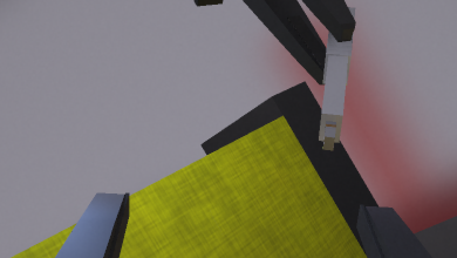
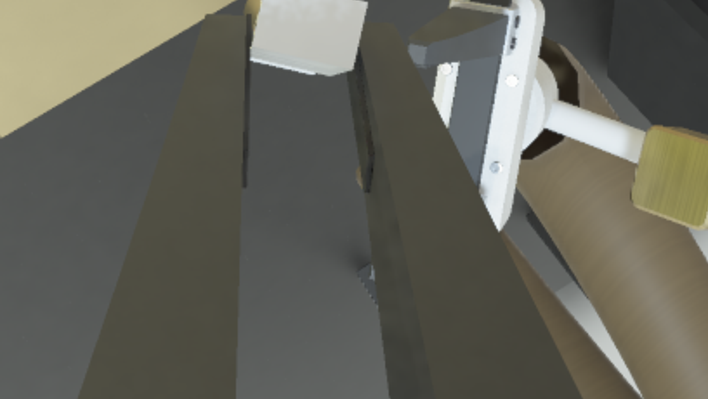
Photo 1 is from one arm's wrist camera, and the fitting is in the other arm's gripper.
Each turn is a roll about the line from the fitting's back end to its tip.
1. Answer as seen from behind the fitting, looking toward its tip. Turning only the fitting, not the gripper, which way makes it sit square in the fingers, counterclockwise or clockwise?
counterclockwise
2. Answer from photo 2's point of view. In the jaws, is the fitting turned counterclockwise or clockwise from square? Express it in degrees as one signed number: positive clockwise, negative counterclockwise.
+10.3
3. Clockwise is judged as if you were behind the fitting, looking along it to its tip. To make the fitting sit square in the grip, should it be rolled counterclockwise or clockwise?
counterclockwise
